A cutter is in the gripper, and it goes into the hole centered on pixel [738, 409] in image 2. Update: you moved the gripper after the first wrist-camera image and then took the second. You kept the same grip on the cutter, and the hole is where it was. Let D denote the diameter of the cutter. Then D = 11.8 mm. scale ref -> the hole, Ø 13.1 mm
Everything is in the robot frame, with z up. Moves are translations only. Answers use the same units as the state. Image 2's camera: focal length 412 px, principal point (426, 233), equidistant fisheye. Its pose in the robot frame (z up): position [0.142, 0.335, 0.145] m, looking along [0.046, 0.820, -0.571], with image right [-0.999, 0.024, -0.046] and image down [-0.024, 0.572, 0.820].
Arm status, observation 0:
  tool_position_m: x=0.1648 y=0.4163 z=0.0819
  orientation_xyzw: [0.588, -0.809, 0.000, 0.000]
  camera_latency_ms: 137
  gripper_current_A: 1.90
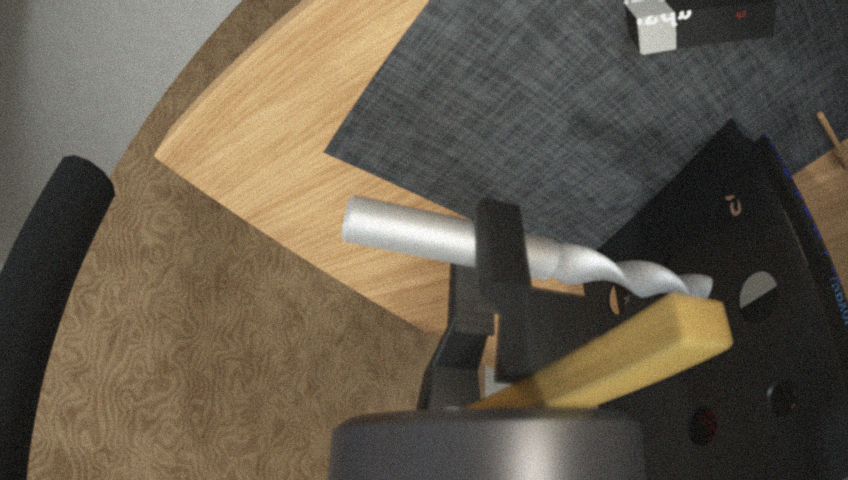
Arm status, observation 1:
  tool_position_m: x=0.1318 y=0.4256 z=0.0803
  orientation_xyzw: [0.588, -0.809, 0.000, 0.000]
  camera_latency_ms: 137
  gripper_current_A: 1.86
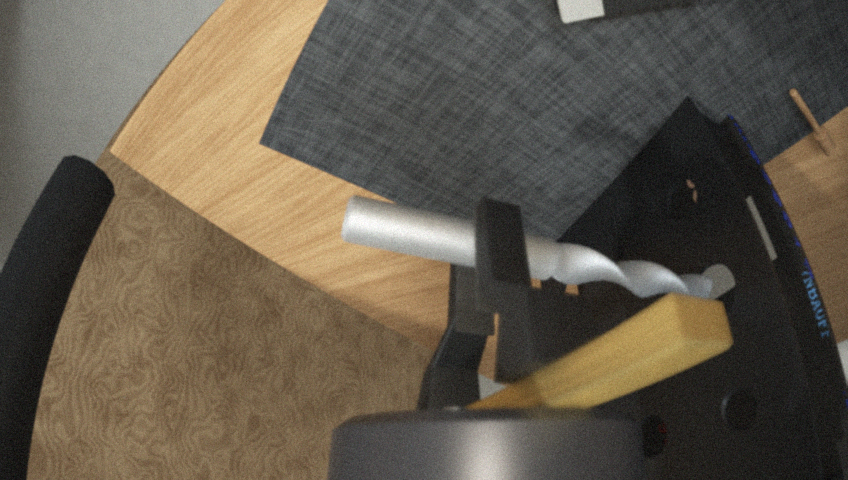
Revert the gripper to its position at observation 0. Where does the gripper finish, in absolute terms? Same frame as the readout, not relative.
x=0.1648 y=0.4163 z=0.0819

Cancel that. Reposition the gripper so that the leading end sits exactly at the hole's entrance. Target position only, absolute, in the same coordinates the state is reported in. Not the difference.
x=0.1281 y=0.4257 z=0.1251

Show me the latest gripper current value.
1.86 A
